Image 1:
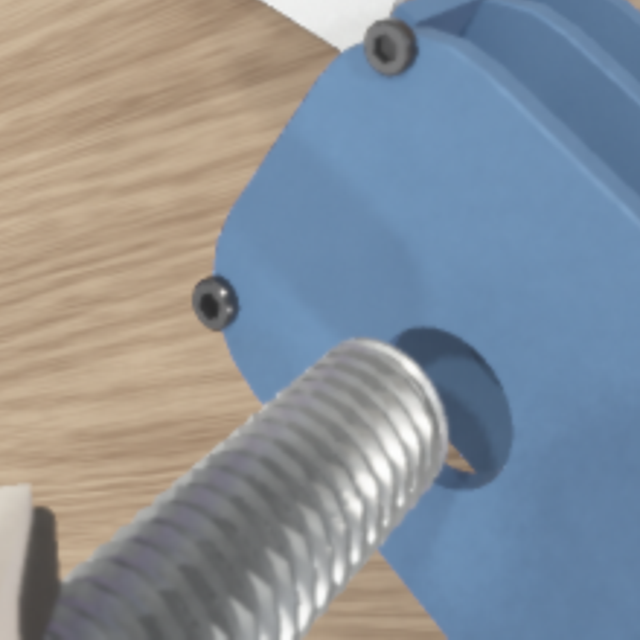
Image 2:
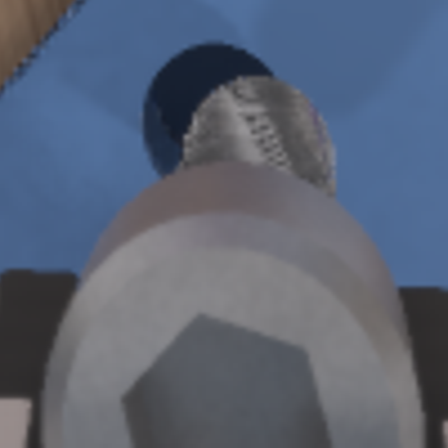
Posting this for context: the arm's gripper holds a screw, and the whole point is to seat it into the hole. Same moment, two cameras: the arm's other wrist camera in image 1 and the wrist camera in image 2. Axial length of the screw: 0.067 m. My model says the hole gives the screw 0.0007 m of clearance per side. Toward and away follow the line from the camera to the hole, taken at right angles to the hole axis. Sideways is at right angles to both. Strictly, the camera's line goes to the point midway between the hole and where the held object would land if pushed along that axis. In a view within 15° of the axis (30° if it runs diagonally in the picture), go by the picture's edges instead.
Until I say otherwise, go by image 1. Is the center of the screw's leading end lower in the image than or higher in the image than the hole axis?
Higher
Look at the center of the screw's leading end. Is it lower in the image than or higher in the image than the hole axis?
Higher
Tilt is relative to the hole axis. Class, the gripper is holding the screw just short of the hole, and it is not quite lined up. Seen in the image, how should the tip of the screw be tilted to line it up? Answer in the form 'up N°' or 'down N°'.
down 3°
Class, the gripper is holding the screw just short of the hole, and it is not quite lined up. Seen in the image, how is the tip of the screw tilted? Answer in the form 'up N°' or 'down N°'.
up 3°
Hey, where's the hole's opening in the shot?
(441, 407)
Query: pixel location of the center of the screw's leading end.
(383, 411)
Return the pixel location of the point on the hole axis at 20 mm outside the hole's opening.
(336, 506)
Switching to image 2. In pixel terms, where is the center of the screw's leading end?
(259, 152)
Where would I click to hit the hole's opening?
(215, 123)
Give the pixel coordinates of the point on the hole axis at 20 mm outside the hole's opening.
(213, 169)
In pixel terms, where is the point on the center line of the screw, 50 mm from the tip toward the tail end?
(240, 331)
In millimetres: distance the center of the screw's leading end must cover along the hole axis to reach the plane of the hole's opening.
11.3 mm
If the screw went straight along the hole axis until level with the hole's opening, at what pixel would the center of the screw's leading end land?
(258, 127)
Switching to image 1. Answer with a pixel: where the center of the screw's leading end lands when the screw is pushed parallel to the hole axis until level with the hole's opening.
(438, 362)
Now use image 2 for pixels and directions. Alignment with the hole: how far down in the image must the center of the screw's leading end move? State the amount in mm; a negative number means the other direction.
-0.3
